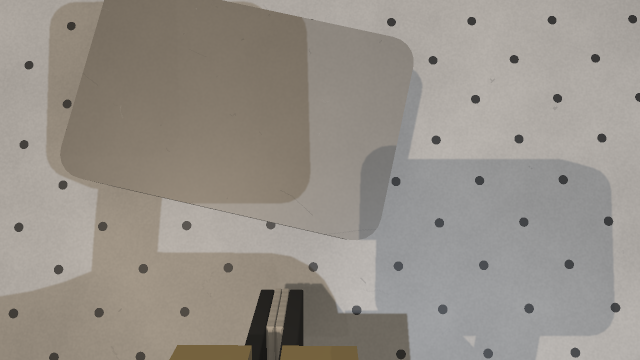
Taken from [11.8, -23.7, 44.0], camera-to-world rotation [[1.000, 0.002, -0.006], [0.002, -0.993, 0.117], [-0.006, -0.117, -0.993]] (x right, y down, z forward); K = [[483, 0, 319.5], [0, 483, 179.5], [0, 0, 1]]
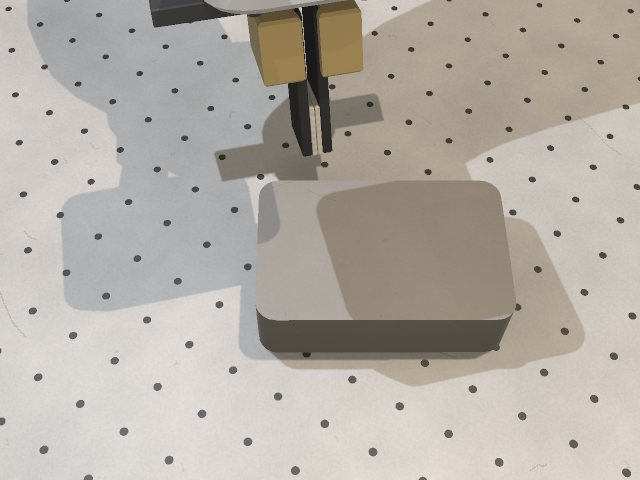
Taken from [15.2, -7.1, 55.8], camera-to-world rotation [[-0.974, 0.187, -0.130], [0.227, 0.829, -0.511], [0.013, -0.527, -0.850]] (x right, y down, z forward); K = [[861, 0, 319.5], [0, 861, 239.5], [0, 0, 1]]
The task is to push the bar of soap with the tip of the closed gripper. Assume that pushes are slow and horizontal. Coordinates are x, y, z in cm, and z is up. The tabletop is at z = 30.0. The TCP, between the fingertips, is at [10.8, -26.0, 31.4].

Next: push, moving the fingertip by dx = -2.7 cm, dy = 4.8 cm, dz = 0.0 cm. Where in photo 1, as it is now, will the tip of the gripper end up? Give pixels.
[183, 140]

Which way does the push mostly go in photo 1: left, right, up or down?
up

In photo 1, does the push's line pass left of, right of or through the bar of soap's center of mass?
Left of it

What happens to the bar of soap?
It slides, and turns clockwise by about 20° (seen from above).
